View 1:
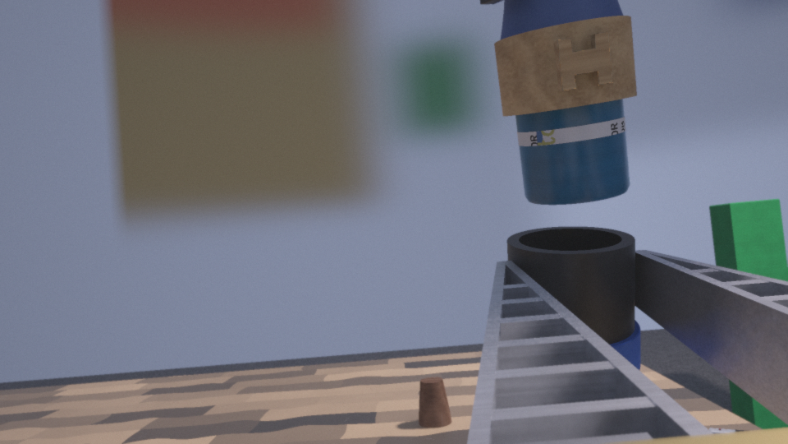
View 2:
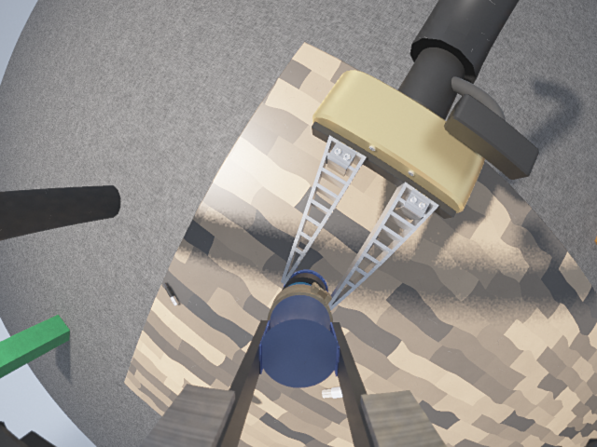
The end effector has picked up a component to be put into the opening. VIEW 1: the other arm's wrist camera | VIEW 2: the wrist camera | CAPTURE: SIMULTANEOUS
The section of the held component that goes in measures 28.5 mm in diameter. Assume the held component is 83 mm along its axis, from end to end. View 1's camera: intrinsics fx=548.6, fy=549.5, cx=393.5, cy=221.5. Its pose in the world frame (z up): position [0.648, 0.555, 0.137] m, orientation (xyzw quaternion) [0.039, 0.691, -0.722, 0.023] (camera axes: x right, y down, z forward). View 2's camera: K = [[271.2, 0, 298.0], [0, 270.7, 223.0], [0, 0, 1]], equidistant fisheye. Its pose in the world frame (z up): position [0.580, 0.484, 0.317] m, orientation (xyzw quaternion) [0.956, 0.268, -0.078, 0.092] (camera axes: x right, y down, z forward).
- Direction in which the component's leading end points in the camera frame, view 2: [0.02, 0.02, 1.00]
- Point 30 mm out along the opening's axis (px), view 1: [566, 135]
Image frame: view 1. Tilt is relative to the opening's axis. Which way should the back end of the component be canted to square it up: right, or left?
It should be canted right.
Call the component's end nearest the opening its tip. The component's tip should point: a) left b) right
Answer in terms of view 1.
a
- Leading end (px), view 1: [576, 194]
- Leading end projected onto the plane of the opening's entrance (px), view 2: [302, 297]
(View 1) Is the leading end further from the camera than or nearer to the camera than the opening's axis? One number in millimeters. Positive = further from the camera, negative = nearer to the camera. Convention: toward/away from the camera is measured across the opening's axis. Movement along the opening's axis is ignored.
-0.8
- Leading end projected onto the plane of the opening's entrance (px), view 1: [577, 239]
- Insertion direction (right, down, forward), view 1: [0.08, 0.98, 0.18]
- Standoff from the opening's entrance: 13.1 mm
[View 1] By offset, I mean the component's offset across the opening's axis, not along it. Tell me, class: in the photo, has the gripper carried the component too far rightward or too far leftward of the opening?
It has carried it too far rightward.
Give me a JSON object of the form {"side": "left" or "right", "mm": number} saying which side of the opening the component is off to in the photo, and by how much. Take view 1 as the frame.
{"side": "right", "mm": 2.2}
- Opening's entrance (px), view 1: [568, 238]
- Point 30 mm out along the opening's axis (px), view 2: [299, 310]
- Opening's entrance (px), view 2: [303, 300]
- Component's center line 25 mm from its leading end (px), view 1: [567, 106]
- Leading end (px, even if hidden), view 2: [300, 301]
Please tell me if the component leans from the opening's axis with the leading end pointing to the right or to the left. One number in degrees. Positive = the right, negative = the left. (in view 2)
-4
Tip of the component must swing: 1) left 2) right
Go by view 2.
2
